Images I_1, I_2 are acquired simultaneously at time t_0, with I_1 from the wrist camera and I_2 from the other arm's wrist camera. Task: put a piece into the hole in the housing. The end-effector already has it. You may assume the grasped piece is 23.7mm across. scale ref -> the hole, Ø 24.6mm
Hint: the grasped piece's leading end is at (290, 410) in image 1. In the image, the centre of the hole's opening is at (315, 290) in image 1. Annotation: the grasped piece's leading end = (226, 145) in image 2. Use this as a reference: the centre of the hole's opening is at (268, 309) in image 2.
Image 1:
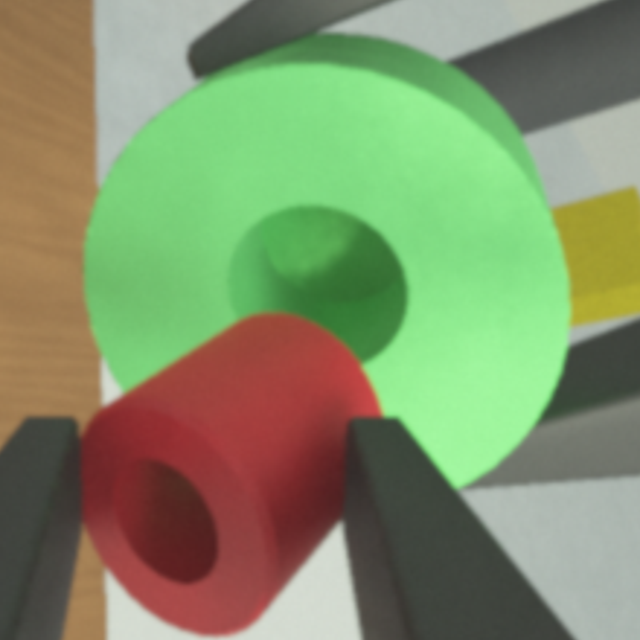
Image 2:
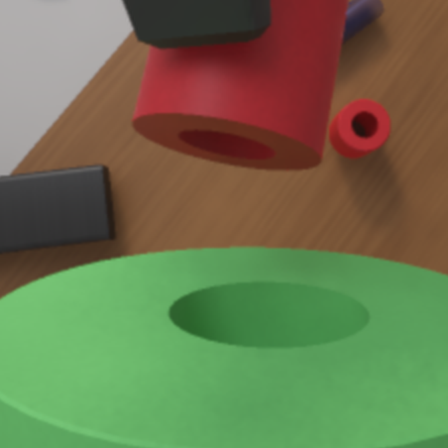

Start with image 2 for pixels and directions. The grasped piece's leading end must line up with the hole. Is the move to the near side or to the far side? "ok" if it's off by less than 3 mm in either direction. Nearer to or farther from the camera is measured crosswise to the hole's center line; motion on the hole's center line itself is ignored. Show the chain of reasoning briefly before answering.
Image 2: leading end at (226, 145), hole at (268, 309)
Image 1: leading end at (290, 410), hole at (315, 290)
Let g be the gap along the axis, d the offset away from image 2's camera, and s the offset to the right in image 2
s ≈ -5.3 mm
In image 2 it looks 19.7 mm out along the axis: 0.95 g + 0.32 d + 0.01 s = 19.7
In image 1 it looks 1.9 mm across the axis (right is positive): -0.77 d - 0.64 s = 1.9
Solving: g = 20.1 mm, d = 1.9 mm
Answer: ok
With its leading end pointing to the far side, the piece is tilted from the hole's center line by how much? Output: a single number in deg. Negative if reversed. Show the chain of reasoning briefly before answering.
If it were straight, the piece would be seen about 87° from end-on
It's seen about 103° from end-on
Its tail end leans 103 - 87 = 16° to the far side, so its leading end points to the near side
Answer: -16
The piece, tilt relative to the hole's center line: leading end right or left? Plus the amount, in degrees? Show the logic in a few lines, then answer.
Leading end at (226, 145)
10 mm back along its center line: (241, 70)
If it were straight, that would be at (227, 63)
The difference has a component of 14.2 px right
At about 8.0 px/mm, that's 14.2 / 8.0 = 1.8 mm
Its tail end leans asin(1.8 / 10) = 10° that way, so its leading end points left
Answer: left, 10°
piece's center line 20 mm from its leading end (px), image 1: (187, 500)
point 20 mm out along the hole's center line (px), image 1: (288, 366)
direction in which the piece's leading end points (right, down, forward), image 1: [0.55, -0.18, 0.81]
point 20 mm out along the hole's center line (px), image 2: (270, 147)
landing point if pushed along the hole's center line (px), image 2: (226, 304)
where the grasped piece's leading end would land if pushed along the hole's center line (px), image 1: (316, 329)
